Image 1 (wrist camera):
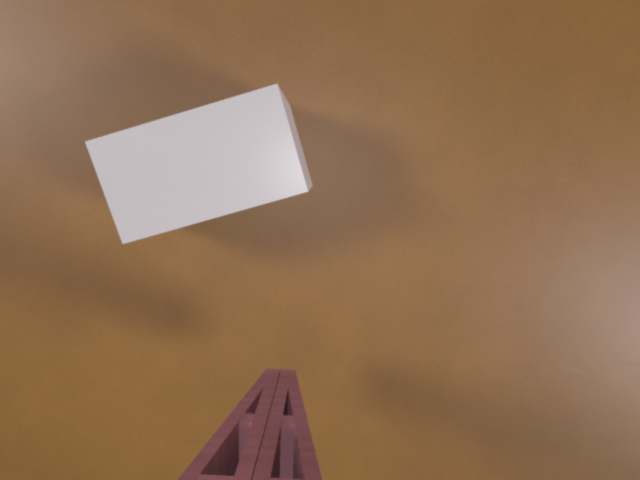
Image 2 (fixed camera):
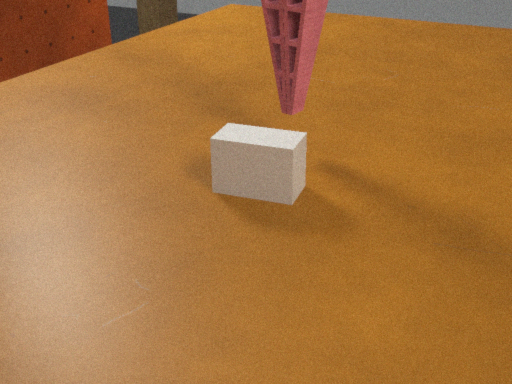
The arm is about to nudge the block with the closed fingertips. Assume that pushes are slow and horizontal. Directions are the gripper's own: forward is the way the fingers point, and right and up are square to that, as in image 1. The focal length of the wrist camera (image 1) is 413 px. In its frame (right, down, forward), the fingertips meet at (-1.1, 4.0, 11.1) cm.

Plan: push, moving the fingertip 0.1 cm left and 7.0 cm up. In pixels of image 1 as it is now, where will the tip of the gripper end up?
(285, 120)

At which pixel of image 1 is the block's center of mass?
(215, 166)

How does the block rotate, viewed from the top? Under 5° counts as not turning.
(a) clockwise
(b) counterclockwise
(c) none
b

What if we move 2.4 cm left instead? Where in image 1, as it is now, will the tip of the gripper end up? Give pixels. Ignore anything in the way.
(192, 385)
